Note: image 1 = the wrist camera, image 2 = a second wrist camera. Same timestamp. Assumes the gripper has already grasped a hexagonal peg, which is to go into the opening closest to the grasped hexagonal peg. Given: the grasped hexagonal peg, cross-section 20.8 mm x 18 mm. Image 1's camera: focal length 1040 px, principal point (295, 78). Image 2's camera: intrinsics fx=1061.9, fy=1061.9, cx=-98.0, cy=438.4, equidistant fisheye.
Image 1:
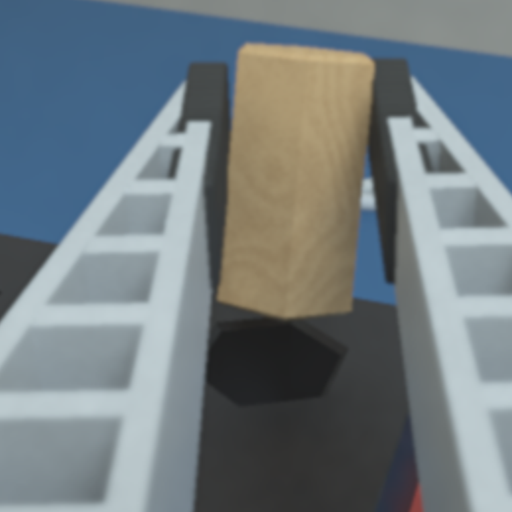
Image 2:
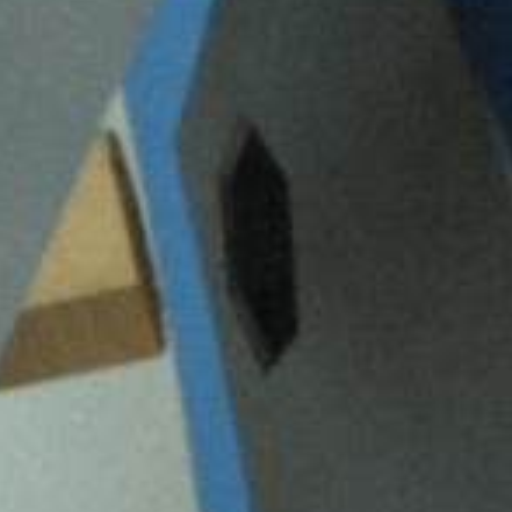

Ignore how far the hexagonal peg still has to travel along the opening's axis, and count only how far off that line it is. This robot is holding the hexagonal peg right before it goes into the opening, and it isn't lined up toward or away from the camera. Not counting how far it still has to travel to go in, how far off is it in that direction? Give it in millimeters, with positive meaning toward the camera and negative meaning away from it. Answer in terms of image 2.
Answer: -1.3 mm

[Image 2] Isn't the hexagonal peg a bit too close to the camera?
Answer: No

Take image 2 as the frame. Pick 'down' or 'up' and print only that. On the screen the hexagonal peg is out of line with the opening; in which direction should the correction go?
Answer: down

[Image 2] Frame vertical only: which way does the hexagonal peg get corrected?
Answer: Toward the bottom

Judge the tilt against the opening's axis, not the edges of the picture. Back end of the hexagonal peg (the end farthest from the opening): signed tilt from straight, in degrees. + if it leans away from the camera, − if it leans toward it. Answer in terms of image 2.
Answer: 13.9°

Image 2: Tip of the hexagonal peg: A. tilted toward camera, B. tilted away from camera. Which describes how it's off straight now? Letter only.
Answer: A

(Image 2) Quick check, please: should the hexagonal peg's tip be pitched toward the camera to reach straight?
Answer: No

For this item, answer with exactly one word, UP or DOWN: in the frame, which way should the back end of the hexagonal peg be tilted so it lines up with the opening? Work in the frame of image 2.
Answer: UP

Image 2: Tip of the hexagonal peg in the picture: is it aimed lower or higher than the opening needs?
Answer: higher

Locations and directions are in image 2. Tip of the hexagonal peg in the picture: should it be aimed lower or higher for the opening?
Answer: lower
